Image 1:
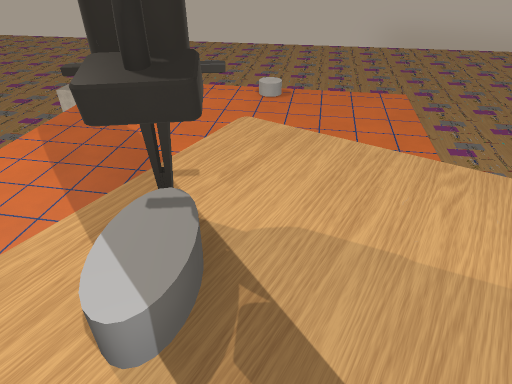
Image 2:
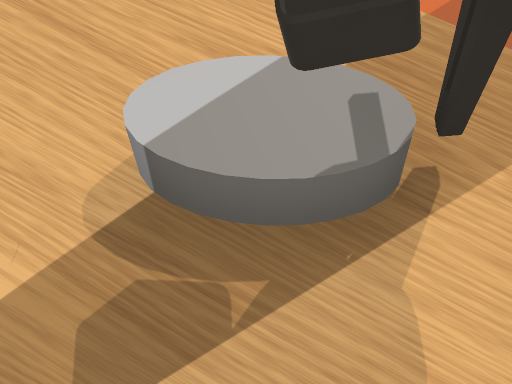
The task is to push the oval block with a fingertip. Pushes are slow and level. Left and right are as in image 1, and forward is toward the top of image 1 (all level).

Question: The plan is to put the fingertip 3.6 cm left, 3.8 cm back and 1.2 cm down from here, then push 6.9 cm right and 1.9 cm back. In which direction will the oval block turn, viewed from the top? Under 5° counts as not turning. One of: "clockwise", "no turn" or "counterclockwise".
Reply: clockwise
